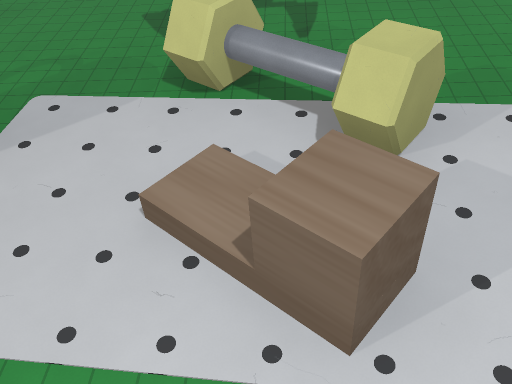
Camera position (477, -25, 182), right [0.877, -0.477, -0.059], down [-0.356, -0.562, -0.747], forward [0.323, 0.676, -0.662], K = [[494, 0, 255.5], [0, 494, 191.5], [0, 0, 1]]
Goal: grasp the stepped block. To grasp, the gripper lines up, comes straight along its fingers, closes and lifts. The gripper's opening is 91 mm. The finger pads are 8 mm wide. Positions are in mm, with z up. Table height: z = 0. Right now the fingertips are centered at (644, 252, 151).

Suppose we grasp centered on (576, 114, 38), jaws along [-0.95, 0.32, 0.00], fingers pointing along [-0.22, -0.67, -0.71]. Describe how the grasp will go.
It slips out as the fingers close.
